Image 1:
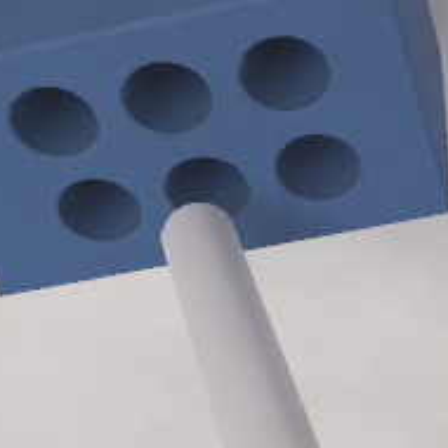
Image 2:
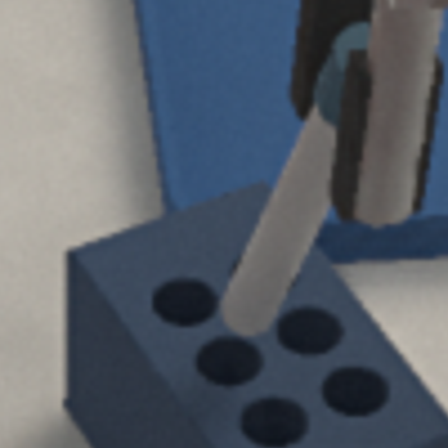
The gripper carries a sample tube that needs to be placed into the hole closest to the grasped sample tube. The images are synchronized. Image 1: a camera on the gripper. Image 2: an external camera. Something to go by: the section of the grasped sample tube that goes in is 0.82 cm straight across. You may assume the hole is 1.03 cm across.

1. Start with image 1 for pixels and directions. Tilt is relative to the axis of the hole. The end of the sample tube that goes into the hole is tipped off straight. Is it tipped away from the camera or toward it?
away
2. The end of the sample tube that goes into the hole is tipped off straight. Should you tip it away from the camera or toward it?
toward
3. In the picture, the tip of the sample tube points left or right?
left
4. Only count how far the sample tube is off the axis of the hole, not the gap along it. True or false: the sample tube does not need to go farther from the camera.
False
